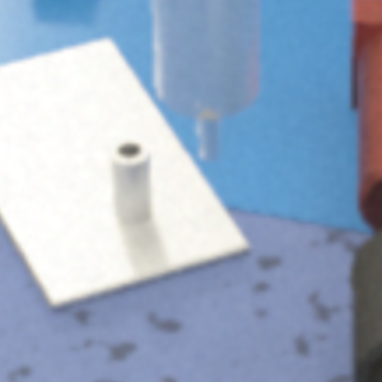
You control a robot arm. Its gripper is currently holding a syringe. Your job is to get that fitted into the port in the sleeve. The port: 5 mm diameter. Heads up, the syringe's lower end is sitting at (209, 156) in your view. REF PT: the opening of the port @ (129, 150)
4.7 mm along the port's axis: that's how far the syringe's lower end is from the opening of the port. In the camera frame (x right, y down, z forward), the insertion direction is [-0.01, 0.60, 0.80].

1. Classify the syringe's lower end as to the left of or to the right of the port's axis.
right
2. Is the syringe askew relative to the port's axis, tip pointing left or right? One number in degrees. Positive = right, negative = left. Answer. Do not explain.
0.0
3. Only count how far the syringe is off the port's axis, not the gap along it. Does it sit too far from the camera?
No.
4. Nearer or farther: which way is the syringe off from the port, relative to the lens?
Nearer
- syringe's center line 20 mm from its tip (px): (207, 64)
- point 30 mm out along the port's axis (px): (121, 12)
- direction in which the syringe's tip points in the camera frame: [-0.01, 0.60, 0.80]
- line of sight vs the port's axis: 52.2°
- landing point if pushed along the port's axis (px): (210, 176)
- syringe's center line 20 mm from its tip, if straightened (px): (207, 64)
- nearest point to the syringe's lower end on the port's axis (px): (128, 129)
